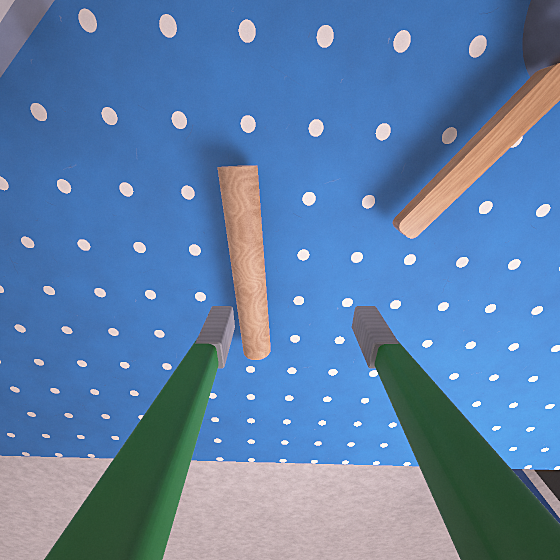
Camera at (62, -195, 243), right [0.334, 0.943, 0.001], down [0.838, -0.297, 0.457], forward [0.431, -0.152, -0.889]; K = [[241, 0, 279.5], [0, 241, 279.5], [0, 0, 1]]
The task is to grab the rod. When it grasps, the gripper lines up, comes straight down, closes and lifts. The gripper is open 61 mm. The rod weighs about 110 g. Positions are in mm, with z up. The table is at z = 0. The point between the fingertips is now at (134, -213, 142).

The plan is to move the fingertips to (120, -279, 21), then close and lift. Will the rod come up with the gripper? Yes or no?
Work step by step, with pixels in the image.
Open fingertips: (187, 251) and (249, 251)
Their height above the table: 21 mm
Way in: a finger hits the rod at (249, 261).
Answer: No
